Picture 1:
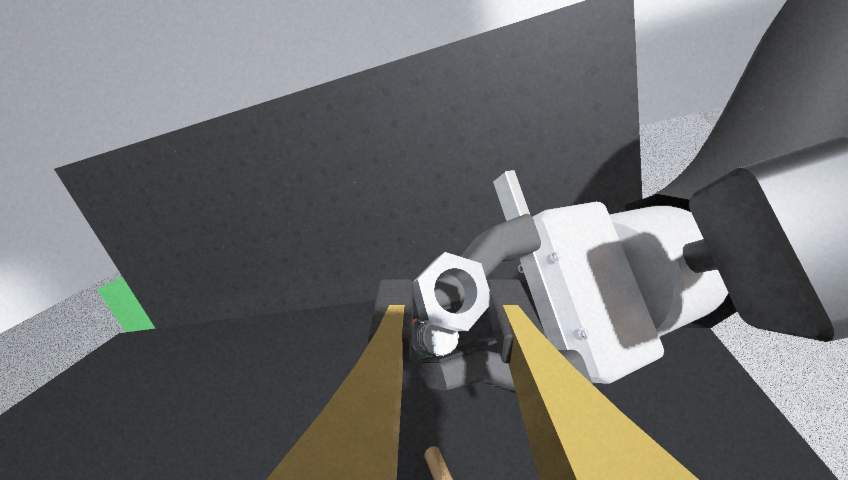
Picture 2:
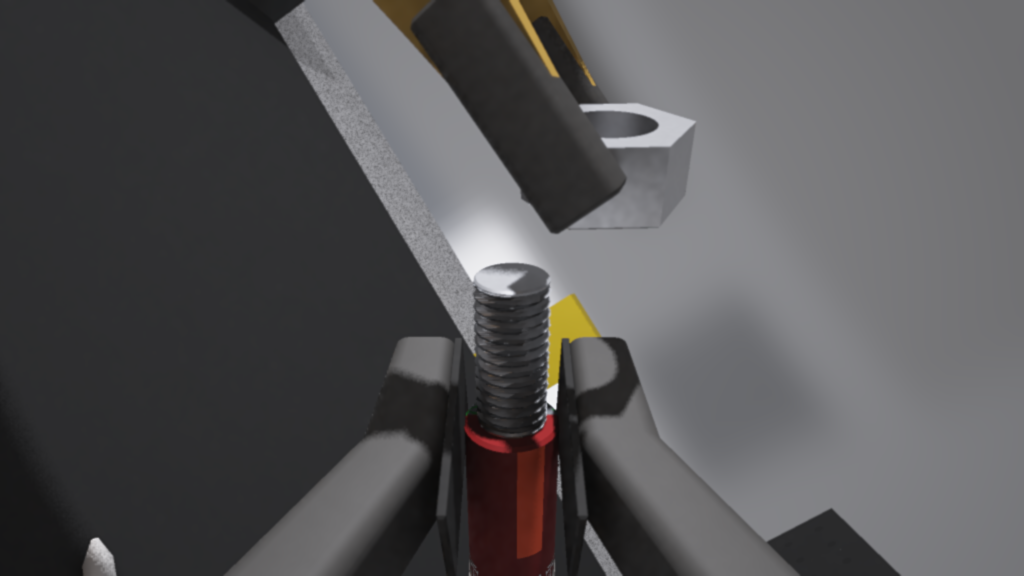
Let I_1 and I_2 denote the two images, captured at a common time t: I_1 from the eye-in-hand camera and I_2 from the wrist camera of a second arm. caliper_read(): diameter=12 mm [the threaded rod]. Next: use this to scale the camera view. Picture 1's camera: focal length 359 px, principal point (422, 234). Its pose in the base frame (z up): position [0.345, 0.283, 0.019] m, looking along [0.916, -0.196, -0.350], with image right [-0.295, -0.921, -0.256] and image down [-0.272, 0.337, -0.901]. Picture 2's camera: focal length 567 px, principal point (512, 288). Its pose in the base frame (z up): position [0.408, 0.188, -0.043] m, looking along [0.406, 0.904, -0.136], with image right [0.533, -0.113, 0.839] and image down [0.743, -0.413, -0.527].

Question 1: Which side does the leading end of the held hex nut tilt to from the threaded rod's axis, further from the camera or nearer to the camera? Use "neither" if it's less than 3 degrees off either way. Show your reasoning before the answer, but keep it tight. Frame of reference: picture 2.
If it were straight, the held hex nut would be seen about 75° from end-on
It's seen about 67° from end-on
Its tail end leans 75 - 67 = 8° nearer to the camera, so its leading end points further from the camera
Answer: Further
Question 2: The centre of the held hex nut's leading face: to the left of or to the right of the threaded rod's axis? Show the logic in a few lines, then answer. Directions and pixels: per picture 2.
Leading end at (602, 198), threaded rod at (512, 276)
Gap along the axis ≈ 12.6 mm
Pushed straight on, it lands at (596, 283)
Its miss has a component of 85.2 px to the right
Scale that way ≈ 6.82 px/mm
Offset = 85.2 / 6.82 = 12.5 mm
Answer: Right
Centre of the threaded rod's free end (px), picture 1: (440, 336)
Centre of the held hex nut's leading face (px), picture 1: (445, 294)
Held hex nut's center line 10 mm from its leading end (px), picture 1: (455, 290)
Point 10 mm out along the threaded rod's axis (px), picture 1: (446, 337)
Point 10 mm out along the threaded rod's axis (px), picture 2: (512, 211)
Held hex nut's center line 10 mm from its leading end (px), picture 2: (607, 124)
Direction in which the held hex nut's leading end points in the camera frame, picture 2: [0.02, 0.85, 0.52]
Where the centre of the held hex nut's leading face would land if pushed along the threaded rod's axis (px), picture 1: (438, 297)
